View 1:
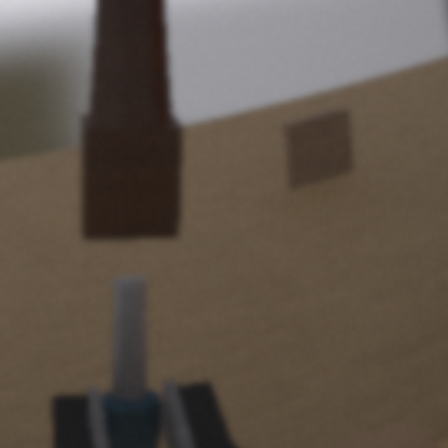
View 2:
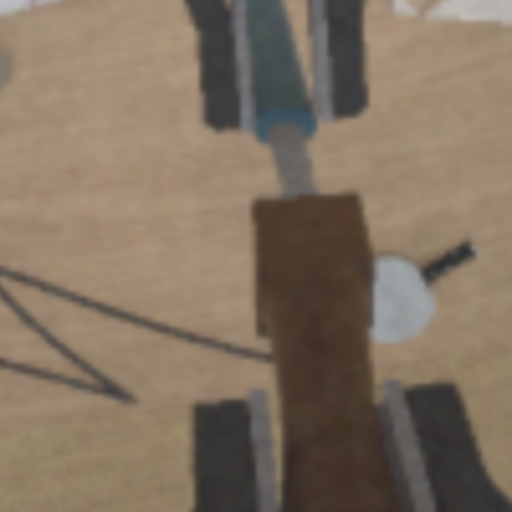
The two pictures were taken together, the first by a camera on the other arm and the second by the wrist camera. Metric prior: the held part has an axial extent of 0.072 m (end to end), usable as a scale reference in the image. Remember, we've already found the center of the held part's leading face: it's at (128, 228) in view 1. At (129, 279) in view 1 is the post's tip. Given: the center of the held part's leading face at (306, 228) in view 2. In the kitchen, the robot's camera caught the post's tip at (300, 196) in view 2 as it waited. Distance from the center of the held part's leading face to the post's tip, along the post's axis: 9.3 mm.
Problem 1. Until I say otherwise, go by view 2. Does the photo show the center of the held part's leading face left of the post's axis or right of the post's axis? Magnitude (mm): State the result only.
0 mm
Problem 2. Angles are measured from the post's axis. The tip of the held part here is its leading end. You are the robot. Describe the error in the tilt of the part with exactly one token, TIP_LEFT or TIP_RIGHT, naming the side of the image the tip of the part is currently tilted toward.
TIP_RIGHT
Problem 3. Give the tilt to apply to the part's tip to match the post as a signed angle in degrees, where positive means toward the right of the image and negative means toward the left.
-2°
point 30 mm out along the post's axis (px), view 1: (124, 106)
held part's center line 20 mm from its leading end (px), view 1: (130, 110)
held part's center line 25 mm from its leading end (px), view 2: (318, 328)
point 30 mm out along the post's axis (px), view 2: (323, 307)
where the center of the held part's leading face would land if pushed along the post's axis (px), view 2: (299, 197)
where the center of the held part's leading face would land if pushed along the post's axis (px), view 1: (129, 279)
